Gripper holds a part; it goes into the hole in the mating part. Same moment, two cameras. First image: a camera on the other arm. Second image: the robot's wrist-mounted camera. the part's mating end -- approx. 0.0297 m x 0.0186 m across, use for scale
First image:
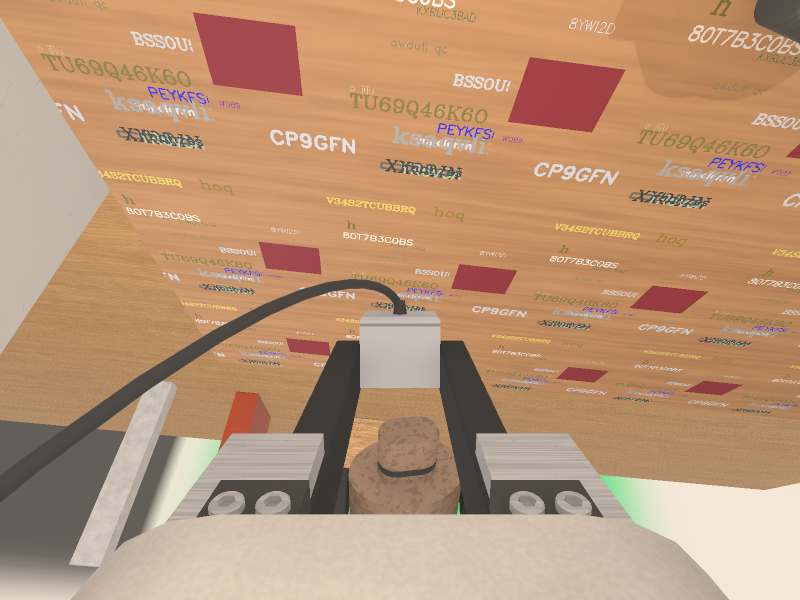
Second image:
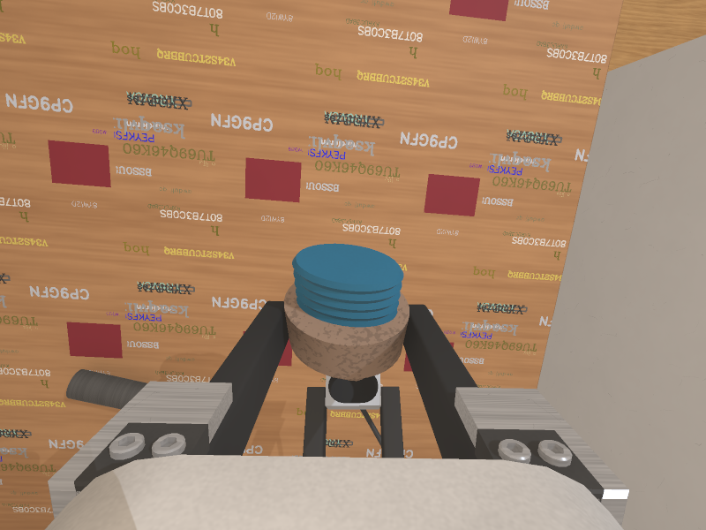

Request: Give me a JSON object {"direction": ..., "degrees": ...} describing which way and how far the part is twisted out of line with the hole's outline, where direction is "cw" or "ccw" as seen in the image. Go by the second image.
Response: {"direction": "cw", "degrees": 10.6}
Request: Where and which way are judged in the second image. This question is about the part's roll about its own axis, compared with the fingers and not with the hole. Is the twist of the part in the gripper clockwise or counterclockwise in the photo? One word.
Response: clockwise
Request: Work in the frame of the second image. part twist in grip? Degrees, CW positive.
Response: +9.9°
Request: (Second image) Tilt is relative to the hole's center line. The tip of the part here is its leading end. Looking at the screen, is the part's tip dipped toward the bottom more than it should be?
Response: Yes
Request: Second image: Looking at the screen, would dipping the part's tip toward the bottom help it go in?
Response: No
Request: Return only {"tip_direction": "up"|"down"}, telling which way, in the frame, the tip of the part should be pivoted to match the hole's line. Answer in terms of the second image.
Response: {"tip_direction": "up"}
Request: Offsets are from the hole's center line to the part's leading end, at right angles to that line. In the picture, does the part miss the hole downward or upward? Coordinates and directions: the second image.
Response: It misses upward in the picture.
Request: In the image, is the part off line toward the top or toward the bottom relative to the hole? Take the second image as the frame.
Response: Toward the top
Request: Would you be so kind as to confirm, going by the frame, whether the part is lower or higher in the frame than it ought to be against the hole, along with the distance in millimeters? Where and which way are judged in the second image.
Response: Higher, 7.9 mm
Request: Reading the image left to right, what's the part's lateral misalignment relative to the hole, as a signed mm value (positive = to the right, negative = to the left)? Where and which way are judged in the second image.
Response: -4.3 mm
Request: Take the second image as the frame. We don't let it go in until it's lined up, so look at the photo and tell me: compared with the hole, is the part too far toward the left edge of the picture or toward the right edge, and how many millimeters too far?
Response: Toward the left edge, 4.3 mm
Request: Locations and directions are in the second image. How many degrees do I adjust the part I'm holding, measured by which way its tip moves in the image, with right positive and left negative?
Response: 2.2°
